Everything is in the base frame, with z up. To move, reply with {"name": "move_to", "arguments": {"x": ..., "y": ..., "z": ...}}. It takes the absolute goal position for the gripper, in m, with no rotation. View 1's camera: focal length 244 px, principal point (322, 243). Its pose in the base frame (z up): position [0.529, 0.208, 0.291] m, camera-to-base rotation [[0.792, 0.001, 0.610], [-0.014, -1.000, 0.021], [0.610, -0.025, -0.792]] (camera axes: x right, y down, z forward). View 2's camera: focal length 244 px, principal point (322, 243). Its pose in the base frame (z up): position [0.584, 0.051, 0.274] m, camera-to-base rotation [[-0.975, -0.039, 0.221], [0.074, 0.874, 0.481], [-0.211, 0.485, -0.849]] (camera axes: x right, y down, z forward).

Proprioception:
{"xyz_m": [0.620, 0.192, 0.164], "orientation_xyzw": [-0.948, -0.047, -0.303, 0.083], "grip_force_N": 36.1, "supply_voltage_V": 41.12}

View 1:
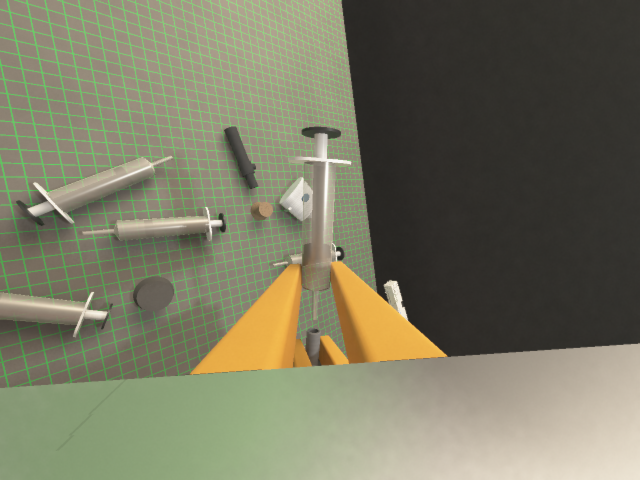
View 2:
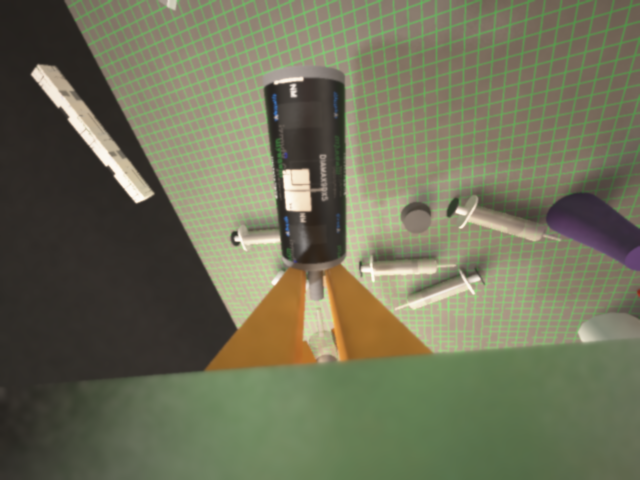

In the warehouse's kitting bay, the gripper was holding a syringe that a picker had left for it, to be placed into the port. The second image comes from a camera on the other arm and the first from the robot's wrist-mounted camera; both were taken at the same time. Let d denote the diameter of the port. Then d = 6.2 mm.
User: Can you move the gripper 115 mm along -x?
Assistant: {"name": "move_to", "arguments": {"x": 0.505, "y": 0.192, "z": 0.164}}
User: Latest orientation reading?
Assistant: [-0.948, -0.047, -0.303, 0.083]
